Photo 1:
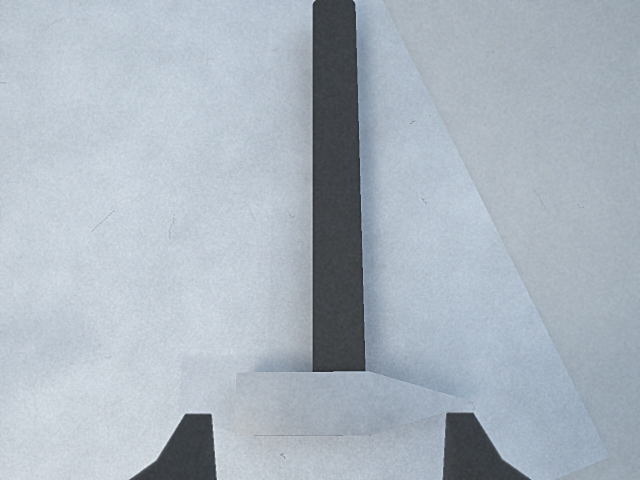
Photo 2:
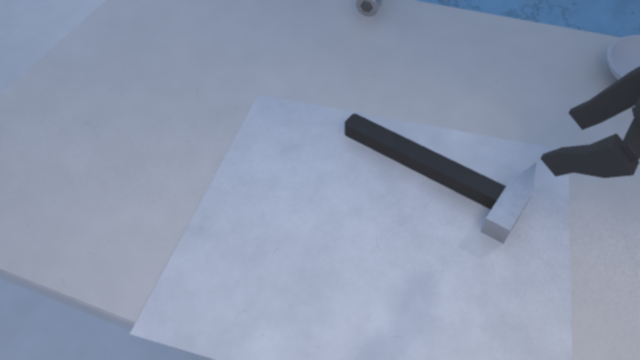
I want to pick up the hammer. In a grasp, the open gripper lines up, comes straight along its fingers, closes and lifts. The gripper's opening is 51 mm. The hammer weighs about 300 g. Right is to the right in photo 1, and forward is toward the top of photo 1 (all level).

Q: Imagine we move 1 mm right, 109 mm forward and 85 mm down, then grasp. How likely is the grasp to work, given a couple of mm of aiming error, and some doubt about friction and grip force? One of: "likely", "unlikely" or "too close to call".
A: too close to call

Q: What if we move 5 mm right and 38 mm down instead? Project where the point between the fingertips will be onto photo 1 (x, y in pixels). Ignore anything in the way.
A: (346, 447)

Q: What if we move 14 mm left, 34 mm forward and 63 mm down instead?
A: (288, 339)
